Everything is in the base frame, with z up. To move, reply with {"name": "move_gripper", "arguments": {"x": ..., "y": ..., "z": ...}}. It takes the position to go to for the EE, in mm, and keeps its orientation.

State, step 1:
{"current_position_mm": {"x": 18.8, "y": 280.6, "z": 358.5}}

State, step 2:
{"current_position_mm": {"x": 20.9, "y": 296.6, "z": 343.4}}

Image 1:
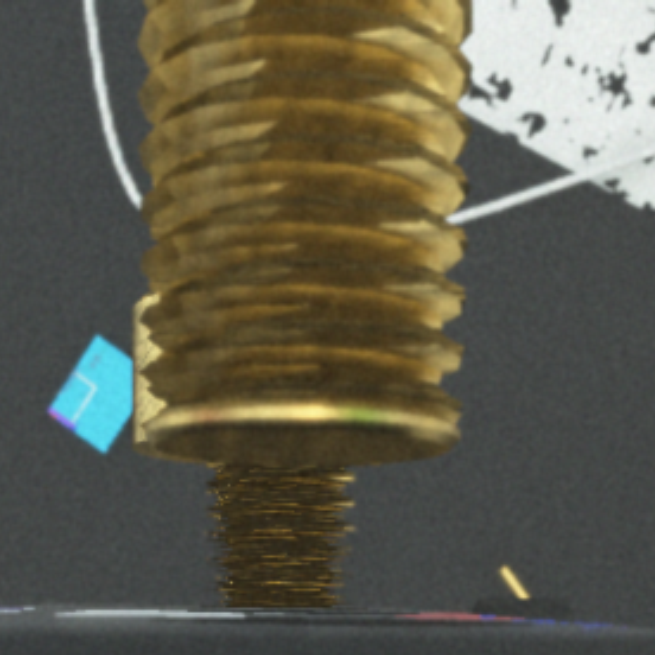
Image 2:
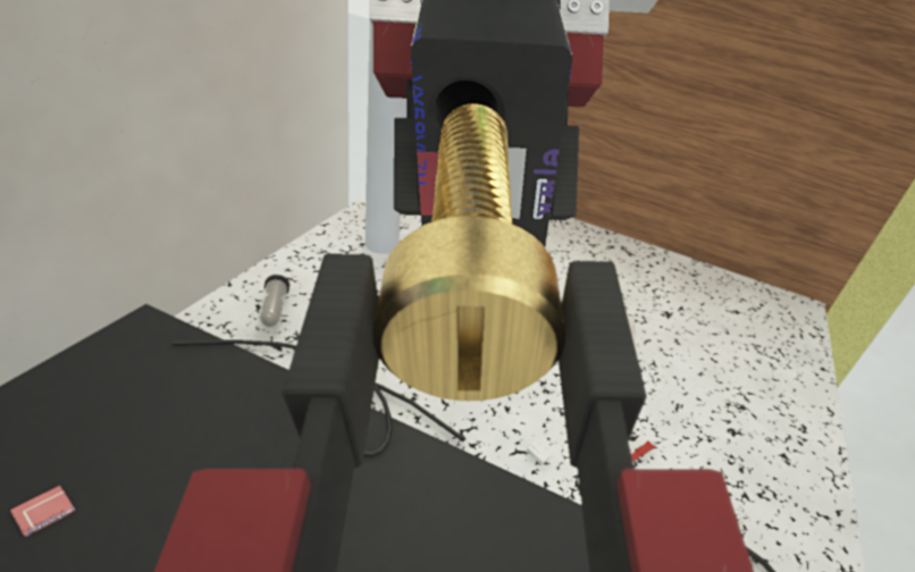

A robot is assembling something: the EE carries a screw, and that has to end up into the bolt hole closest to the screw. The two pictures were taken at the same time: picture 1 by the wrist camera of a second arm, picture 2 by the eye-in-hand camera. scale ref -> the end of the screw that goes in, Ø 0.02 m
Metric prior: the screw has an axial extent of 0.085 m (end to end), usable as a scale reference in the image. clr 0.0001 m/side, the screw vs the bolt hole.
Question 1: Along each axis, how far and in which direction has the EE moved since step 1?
{"x": 2.1, "y": 16.0, "z": -15.1}
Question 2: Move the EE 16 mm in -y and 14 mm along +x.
{"name": "move_gripper", "arguments": {"x": 34.9, "y": 280.6, "z": 343.4}}
